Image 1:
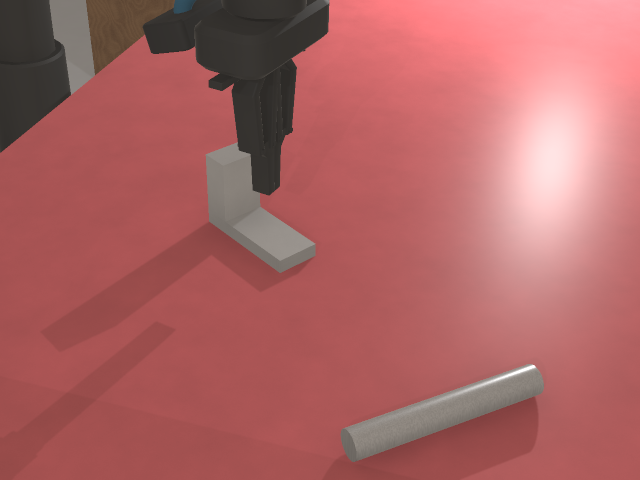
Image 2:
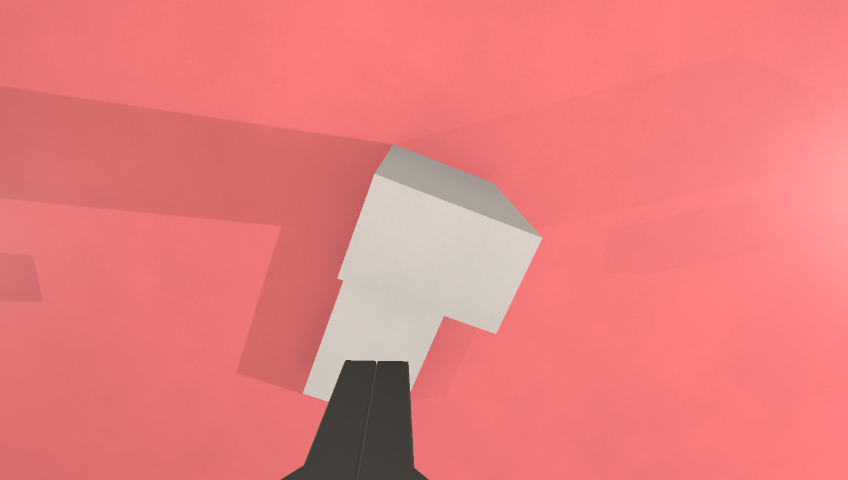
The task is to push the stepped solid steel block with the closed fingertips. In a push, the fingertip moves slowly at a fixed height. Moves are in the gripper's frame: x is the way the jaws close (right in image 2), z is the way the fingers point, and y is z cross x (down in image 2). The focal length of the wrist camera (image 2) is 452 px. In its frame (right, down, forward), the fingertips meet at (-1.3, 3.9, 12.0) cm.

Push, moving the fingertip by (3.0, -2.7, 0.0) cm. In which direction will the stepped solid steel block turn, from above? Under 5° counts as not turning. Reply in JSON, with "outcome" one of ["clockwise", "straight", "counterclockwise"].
{"outcome": "counterclockwise"}
